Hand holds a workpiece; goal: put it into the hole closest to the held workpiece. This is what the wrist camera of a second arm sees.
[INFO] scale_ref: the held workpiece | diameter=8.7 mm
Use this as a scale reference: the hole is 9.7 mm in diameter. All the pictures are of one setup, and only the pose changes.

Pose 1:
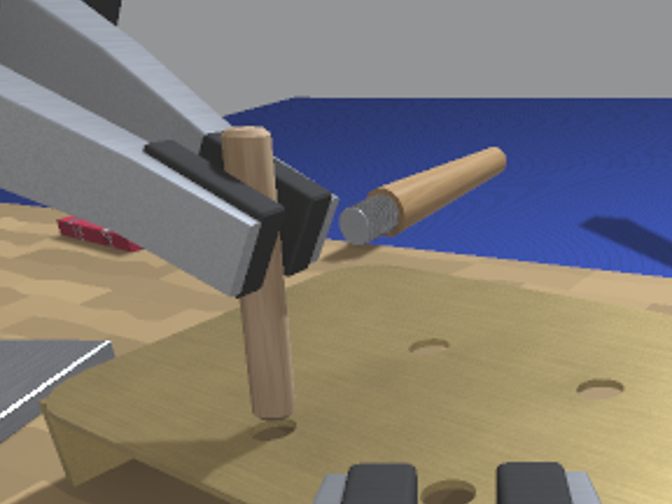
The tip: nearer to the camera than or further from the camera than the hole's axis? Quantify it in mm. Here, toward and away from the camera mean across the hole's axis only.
1 mm further

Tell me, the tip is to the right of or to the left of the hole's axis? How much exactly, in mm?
1 mm right

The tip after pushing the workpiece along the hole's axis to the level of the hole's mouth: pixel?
[277, 426]

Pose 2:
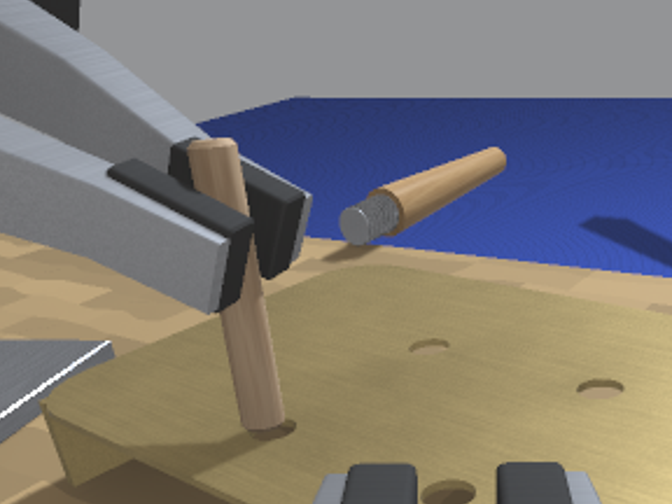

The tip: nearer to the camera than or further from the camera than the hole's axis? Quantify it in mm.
1 mm nearer

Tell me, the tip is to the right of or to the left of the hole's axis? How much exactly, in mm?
2 mm left

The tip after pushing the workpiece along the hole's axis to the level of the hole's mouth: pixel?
[265, 432]
